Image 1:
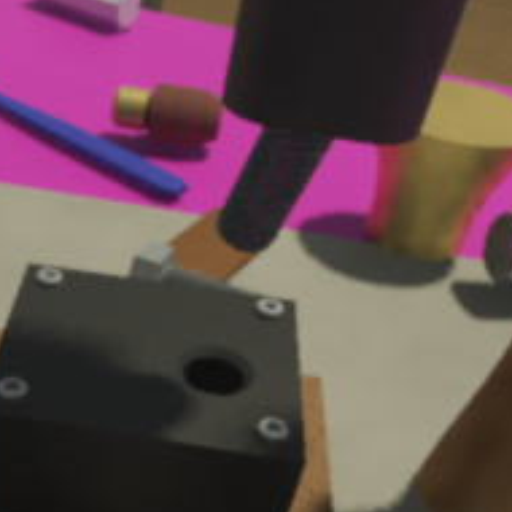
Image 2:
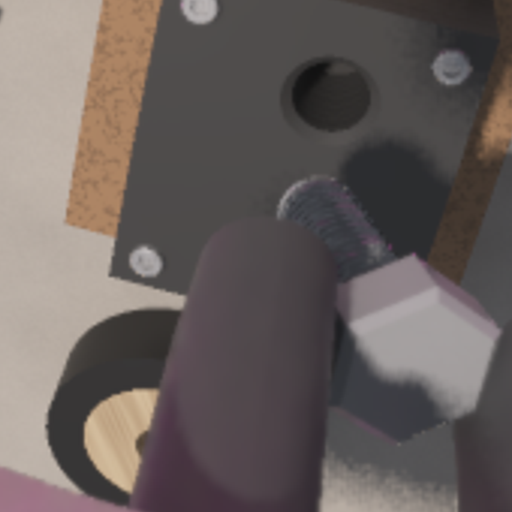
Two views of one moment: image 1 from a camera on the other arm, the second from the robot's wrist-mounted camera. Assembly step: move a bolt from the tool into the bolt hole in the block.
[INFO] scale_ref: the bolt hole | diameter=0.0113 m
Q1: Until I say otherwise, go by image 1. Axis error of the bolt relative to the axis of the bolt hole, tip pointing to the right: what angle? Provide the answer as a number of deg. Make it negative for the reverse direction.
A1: -12

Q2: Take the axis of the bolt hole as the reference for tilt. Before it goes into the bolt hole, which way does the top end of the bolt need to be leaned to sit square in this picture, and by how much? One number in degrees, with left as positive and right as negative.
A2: 12°

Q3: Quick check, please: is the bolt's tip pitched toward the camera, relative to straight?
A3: No

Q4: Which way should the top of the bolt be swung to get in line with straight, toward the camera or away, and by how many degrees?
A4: Away from the camera, 15°
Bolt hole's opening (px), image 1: (215, 369)
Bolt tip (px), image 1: (243, 231)
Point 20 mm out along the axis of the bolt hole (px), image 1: (235, 277)
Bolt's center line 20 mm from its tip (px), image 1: (295, 137)
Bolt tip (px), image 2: (315, 211)
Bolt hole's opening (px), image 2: (330, 102)
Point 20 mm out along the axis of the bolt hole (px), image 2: (321, 173)
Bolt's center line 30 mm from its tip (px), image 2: (393, 335)
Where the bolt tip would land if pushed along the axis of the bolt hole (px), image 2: (329, 103)
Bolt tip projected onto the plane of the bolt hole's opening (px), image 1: (213, 369)

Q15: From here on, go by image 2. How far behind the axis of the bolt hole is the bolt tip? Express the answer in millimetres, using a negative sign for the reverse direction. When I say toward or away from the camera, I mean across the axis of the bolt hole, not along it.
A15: 0.3
